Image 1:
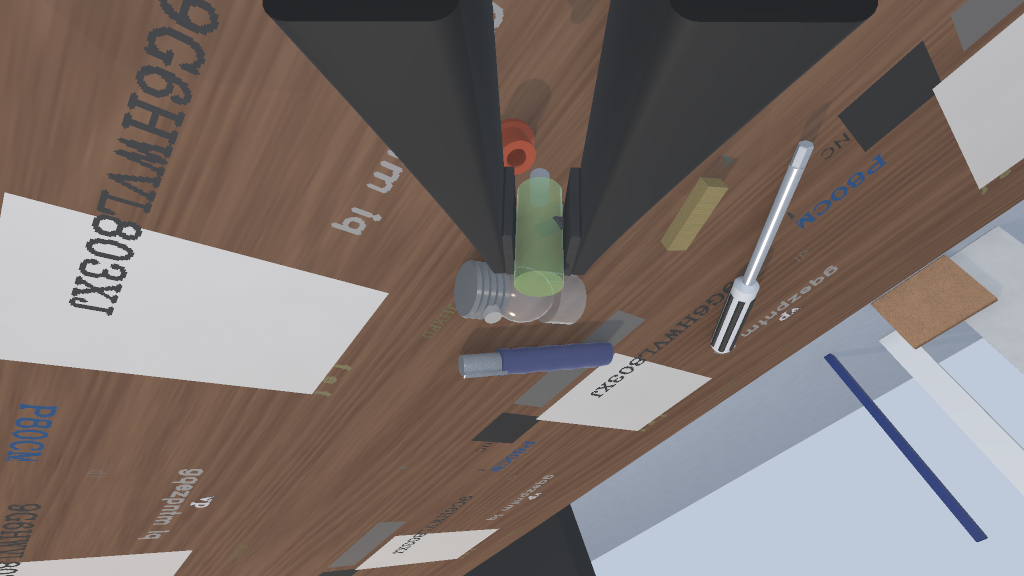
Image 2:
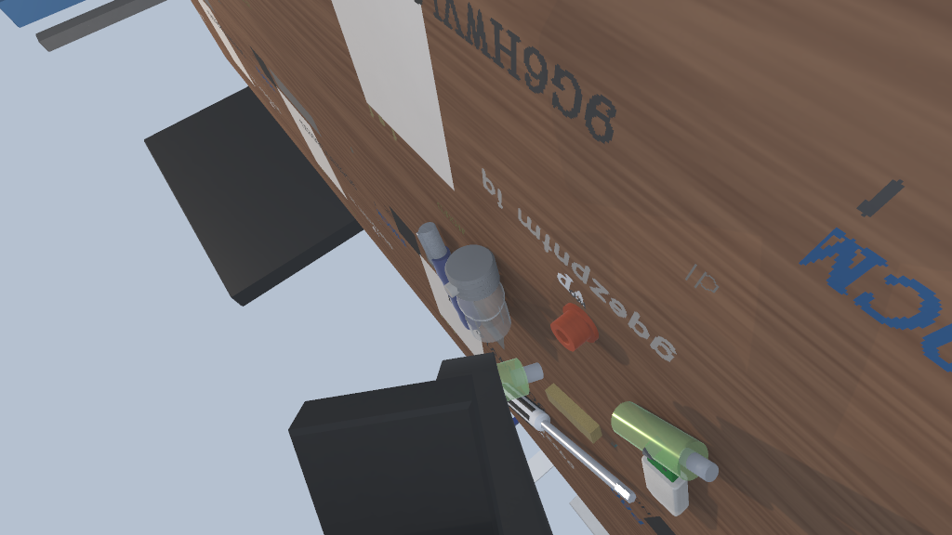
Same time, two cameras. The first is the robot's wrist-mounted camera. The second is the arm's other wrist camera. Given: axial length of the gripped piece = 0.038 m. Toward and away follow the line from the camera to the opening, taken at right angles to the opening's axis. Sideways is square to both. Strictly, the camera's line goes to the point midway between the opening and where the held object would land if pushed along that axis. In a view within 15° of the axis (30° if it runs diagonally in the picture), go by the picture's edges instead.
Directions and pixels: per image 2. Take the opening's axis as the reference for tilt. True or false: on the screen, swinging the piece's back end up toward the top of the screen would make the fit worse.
True
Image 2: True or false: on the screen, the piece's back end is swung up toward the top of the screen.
True
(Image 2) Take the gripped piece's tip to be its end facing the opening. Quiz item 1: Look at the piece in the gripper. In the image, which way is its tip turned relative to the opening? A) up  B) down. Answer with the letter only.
B
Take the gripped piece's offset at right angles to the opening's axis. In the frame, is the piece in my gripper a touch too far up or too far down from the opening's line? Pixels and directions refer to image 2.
down
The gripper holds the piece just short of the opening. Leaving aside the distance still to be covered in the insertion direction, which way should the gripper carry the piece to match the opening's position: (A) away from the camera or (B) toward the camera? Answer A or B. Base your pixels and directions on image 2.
A
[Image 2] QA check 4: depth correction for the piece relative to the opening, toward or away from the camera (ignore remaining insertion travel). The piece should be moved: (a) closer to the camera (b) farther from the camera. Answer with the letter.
b
